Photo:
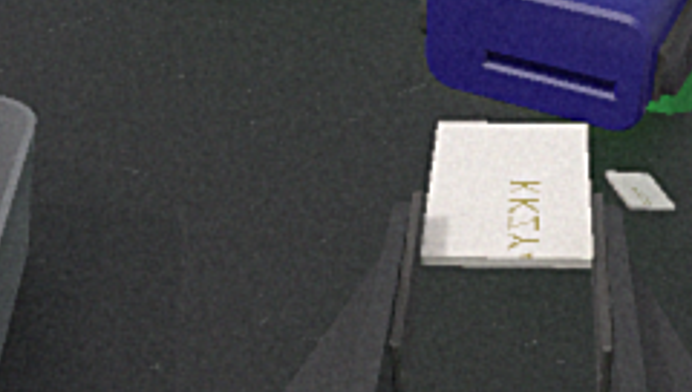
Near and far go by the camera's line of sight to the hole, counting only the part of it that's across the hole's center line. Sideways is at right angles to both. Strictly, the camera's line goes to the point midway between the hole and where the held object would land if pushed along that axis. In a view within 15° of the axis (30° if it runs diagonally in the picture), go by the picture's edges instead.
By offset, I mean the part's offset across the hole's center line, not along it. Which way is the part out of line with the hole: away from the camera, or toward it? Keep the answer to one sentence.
It is out of line toward the camera.
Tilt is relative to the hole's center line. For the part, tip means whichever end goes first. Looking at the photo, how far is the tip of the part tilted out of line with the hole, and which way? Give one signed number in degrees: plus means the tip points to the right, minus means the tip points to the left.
-19°
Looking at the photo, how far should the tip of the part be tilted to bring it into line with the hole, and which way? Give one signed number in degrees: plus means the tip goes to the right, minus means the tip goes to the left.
19°
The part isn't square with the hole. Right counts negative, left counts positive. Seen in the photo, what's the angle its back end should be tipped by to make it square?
19°
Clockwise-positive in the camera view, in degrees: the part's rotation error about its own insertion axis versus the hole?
-3°
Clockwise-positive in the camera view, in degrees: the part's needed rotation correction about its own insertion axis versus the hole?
3°
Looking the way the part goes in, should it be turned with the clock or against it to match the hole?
With it
